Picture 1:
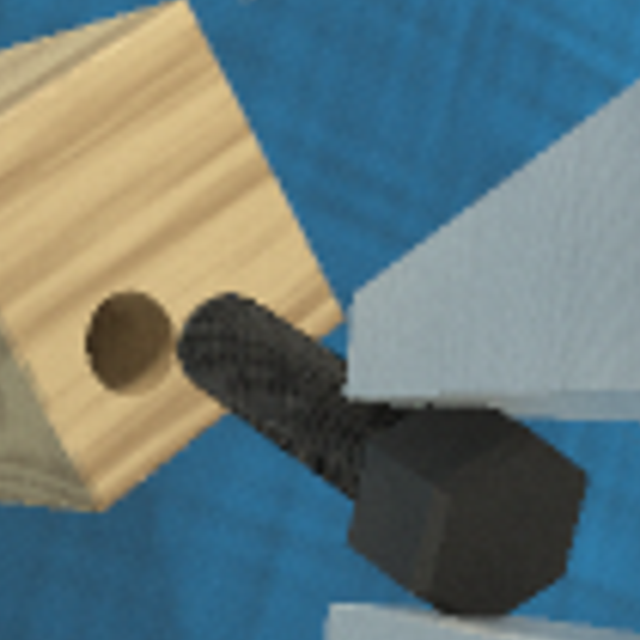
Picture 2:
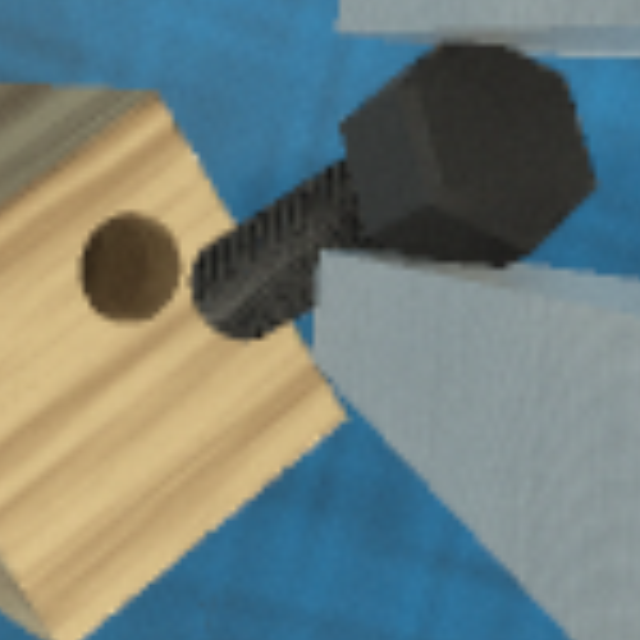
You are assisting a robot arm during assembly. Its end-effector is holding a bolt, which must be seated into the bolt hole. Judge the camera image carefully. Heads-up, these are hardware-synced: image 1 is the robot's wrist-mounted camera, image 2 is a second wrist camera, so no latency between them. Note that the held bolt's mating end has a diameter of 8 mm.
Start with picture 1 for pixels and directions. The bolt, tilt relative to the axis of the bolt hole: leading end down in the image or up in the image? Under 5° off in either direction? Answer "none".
Up
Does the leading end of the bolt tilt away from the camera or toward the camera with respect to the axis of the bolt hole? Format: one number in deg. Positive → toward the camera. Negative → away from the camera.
-2.4
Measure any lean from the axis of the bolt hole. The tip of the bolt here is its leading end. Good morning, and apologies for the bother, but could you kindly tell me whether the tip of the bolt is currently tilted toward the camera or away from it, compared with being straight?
Away
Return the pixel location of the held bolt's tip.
(219, 339)
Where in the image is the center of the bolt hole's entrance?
(131, 343)
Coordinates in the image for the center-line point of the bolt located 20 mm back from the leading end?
(369, 442)
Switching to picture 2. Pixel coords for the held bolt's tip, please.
(235, 289)
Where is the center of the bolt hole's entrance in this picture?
(131, 268)
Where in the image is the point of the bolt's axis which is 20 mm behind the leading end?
(376, 208)
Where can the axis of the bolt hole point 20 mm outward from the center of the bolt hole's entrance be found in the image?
(250, 297)
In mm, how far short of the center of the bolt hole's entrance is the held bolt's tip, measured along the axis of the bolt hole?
14.9 mm
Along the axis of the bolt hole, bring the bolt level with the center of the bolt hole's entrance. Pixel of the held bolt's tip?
(148, 269)
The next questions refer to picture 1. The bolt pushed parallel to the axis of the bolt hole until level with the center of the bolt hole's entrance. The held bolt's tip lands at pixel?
(115, 341)
